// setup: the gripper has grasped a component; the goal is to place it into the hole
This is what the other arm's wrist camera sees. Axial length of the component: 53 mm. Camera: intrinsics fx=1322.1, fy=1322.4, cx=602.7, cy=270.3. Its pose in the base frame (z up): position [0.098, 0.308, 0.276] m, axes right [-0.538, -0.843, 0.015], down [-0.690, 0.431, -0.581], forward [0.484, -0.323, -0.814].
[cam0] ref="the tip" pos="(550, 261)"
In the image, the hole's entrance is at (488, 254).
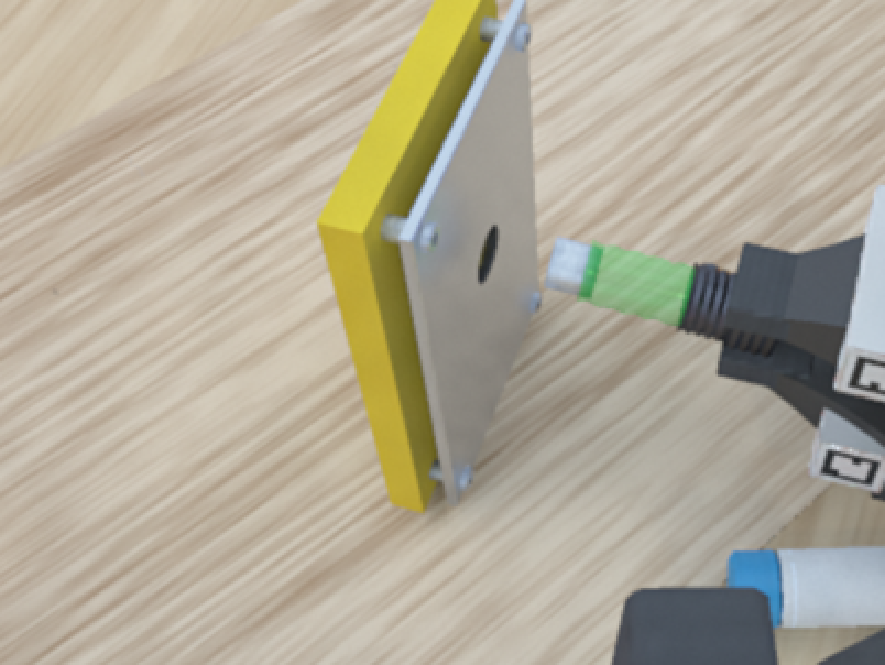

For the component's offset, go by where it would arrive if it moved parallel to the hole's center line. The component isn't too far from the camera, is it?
Yes, it is.

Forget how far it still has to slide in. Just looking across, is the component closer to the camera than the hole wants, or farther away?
farther away

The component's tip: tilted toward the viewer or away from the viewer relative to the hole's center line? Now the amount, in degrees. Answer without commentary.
Toward, 9.1°

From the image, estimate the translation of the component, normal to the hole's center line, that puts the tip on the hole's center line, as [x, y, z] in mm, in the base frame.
[-3.6, 4.2, 4.8]

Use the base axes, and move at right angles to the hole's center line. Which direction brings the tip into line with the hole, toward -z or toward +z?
+z

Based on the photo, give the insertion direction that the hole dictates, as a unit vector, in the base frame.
[0.75, 0.66, 0.00]
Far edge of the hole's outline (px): (494, 256)
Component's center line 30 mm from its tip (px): (680, 295)
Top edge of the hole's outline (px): (495, 227)
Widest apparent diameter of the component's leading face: 50 px
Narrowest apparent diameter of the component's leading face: 2 px
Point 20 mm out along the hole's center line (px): (575, 276)
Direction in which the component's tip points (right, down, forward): [-0.97, -0.25, 0.00]
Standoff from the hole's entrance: 12.6 mm
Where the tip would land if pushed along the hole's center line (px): (497, 248)
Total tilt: 9.1°
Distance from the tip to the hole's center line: 7.4 mm
